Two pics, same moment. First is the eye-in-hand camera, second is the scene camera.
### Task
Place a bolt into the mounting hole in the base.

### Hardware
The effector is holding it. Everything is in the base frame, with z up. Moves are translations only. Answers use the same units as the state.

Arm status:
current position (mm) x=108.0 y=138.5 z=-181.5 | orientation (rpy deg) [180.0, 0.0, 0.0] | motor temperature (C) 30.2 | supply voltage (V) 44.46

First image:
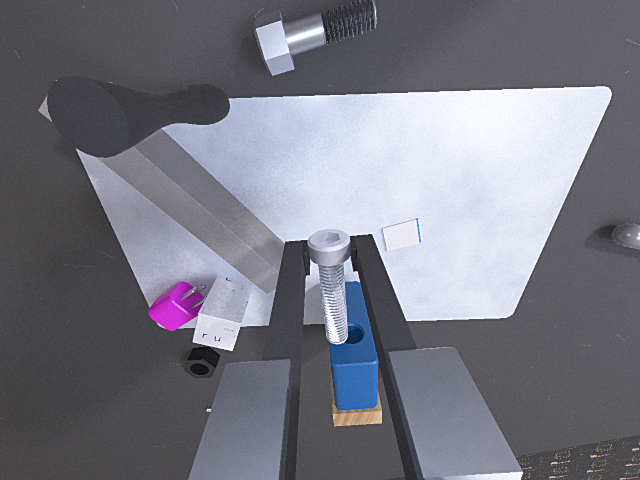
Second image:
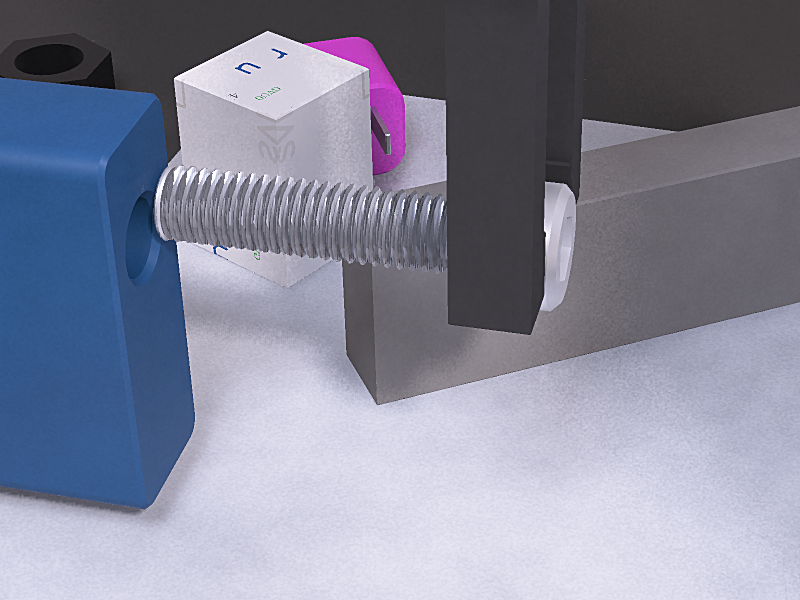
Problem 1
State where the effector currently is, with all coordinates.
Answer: x=108.0 y=138.5 z=-181.5
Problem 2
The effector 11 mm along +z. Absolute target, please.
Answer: x=108.0 y=138.5 z=-170.5
